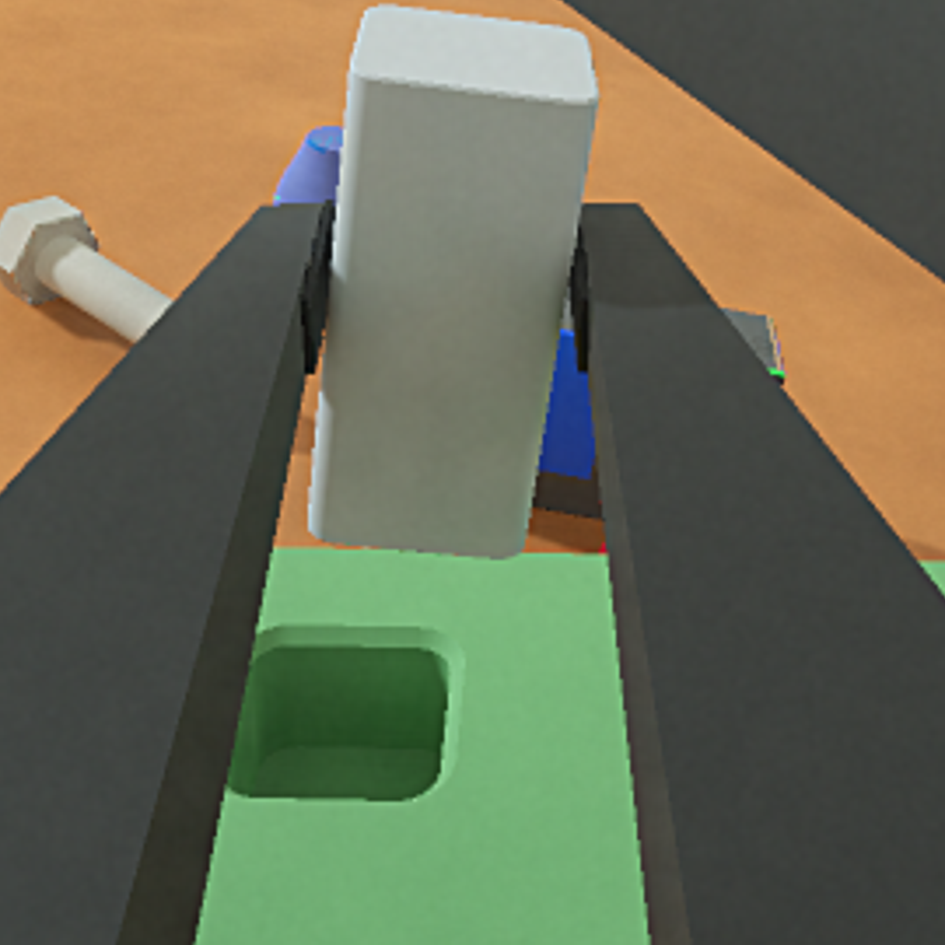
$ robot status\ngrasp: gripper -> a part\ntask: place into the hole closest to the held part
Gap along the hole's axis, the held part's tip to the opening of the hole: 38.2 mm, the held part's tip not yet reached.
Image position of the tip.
(420, 488)
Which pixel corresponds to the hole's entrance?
(340, 706)
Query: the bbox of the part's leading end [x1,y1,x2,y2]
[303, 421, 525, 564]
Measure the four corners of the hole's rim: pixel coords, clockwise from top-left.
(255, 632), (453, 637), (437, 790), (211, 784)
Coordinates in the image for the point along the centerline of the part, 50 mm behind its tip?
(473, 78)
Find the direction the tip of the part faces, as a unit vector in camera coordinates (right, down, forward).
[-0.14, 0.91, 0.40]
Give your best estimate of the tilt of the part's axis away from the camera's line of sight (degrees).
55 degrees
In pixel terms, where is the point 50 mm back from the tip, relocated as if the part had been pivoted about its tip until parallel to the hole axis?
(409, 72)
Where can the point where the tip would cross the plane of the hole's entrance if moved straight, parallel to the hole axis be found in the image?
(426, 745)
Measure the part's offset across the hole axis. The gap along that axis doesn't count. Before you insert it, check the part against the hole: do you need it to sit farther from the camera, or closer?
Farther
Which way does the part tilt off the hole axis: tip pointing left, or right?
left
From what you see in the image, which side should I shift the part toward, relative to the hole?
The left
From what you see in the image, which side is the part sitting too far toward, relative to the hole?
The right
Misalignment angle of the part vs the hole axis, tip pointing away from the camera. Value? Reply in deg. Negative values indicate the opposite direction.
1
